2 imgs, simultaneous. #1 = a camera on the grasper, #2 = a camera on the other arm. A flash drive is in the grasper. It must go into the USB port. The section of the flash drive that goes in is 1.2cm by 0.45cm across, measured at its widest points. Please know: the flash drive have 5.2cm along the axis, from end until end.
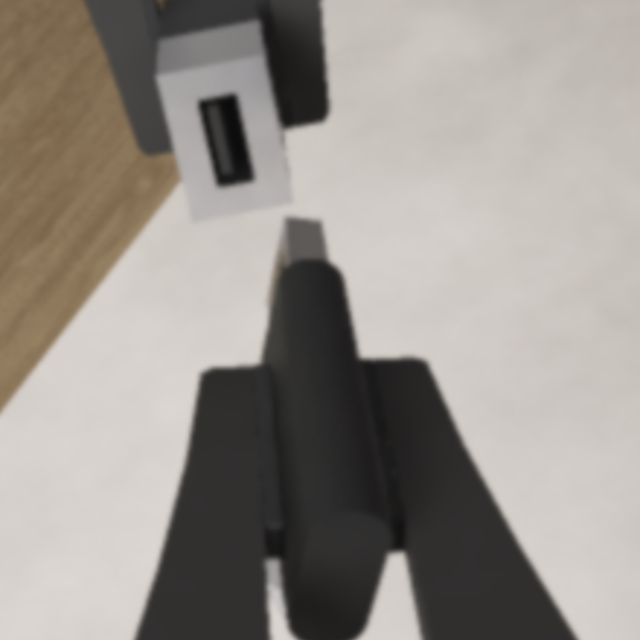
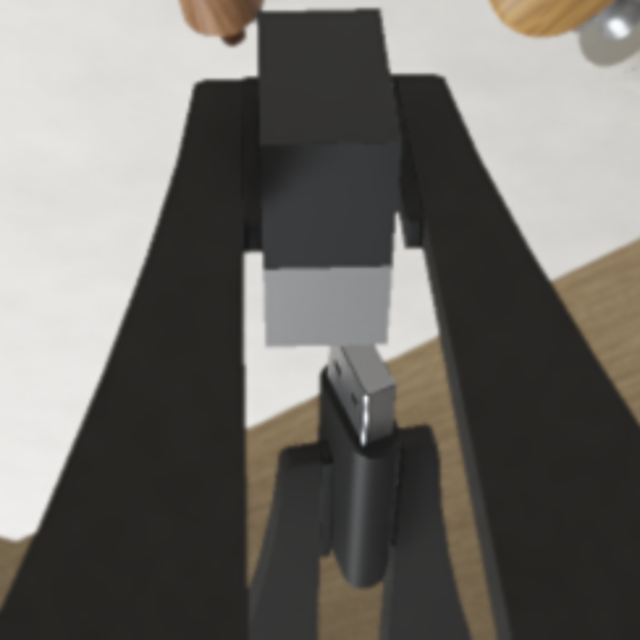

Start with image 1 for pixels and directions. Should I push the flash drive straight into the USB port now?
Not yet. Tilt the flash drive's rear end 3° nearer to the camera, pivoting on its tip. Twist it 21° anticlockwise, as seen from its rear end. Move the flash drive 6.8 mm to the left and 5.4 mm nearer to the camera. Then slide it straight in.

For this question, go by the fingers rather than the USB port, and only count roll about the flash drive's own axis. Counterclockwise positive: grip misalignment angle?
-12°

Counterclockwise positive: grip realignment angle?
+12°

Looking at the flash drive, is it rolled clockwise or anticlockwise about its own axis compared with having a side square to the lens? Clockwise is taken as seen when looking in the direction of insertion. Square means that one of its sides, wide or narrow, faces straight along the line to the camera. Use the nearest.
clockwise
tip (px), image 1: x=293, y=261
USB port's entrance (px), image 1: x=226, y=141
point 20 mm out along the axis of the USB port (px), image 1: x=230, y=211
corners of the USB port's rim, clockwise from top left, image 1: x=196, y=100, x=237, y=92, x=256, y=181, x=216, y=189
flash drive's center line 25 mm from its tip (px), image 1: x=312, y=392
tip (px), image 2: x=362, y=353
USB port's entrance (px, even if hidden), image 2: x=320, y=272
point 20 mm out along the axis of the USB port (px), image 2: x=318, y=376
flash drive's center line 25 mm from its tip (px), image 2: x=356, y=453
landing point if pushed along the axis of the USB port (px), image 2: x=368, y=232
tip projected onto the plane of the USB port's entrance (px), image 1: x=282, y=174
